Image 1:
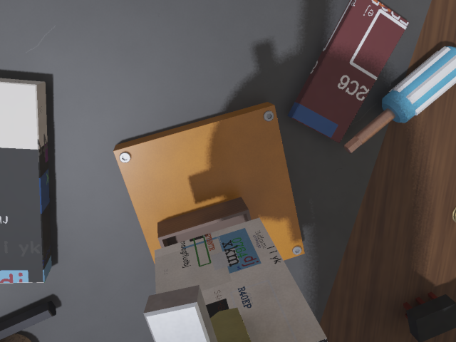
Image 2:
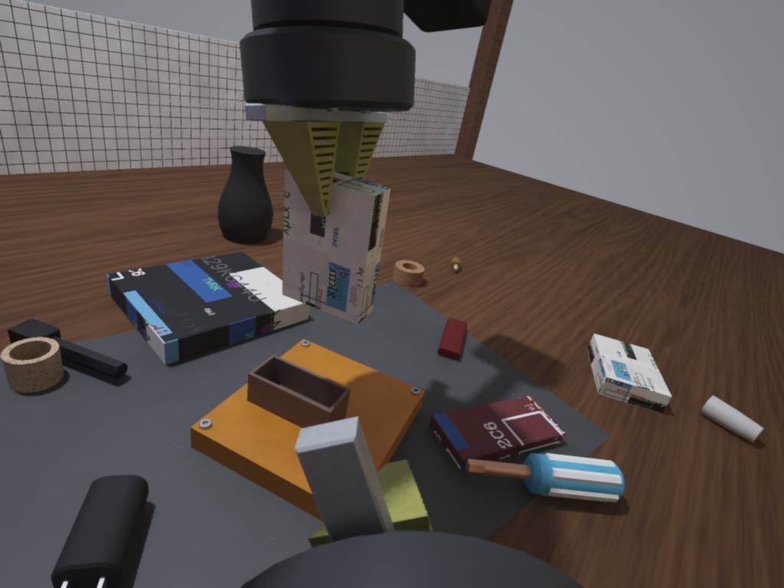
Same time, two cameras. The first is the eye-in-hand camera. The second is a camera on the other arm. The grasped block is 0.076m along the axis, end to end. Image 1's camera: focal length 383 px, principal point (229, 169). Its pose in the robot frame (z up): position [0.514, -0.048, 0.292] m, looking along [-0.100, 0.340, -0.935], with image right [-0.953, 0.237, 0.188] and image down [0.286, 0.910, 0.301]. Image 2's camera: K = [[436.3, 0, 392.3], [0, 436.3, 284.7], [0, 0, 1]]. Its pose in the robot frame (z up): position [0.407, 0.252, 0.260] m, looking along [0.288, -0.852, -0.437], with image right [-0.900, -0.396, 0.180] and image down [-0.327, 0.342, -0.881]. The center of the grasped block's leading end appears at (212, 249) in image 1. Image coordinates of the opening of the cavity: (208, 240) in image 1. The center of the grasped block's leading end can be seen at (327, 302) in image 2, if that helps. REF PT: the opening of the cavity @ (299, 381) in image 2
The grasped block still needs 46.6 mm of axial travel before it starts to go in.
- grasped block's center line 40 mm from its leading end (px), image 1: (228, 306)
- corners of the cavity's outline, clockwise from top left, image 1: (162, 239), (246, 213), (253, 240), (171, 267)
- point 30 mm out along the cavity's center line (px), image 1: (216, 266)
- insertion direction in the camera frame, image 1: [-0.19, -0.30, 0.93]
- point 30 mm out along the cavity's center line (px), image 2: (304, 340)
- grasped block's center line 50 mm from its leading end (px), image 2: (333, 225)
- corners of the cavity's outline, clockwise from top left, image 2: (253, 372), (273, 356), (346, 389), (329, 409)
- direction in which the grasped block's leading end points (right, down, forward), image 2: [-0.15, 0.86, 0.49]
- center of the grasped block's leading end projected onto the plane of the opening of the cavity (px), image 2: (319, 364)
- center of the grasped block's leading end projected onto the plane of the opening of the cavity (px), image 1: (200, 210)
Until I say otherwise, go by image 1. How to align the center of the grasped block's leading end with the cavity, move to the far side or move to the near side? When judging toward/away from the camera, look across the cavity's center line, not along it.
far side
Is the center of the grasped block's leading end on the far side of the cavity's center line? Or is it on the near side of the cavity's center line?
near side
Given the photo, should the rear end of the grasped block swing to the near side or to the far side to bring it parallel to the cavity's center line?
near side
